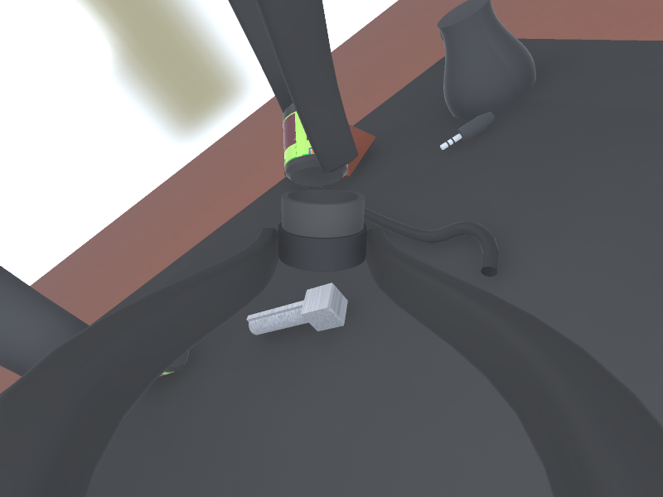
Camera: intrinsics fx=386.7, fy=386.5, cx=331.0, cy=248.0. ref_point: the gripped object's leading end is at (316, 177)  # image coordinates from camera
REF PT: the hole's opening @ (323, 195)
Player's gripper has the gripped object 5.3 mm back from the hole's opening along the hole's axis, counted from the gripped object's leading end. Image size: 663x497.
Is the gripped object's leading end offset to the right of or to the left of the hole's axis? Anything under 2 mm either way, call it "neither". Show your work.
Leading end at (316, 177), hole at (323, 195)
Gap along the axis ≈ 5.3 mm
Pushed straight in, it lands at (316, 190)
Its miss has a component of 6.5 px left
Scale that way ≈ 2.56 px/mm
Offset = 6.5 / 2.56 = 2.5 mm
Final answer: left
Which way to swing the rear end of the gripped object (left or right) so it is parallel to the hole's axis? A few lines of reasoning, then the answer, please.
Leading end at (316, 177)
10 mm back along its center line: (315, 153)
If it were straight, that would be at (317, 151)
The difference has a component of 1.6 px left
At about 2.52 px/mm, that's 1.6 / 2.52 = 0.6 mm
Its rear end leans asin(0.6 / 10) = 3° that way, so its leading end points right
Final answer: right
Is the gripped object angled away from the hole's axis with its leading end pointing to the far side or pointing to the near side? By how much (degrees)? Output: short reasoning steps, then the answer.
If it were straight, the gripped object would be seen about 82° from end-on
It's seen about 111° from end-on
Its rear end leans 111 - 82 = 29° to the far side, so its leading end points to the near side
Final answer: near side, 29 degrees
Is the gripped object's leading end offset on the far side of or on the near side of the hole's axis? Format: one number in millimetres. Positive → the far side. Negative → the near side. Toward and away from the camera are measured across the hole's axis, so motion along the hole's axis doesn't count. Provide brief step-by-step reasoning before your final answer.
Leading end at (316, 177), hole at (323, 195)
Gap along the axis ≈ 5.3 mm
Pushed straight in, it lands at (316, 190)
Its miss has a component of 5.1 px to the far side
Scale that way ≈ 0.48 px/mm
Offset = 5.1 / 0.48 = 10.6 mm
Final answer: 10.6
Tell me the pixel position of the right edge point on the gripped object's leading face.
(342, 176)
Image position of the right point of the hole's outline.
(358, 196)
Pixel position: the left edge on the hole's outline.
(287, 195)
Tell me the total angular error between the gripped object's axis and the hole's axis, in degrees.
30 degrees
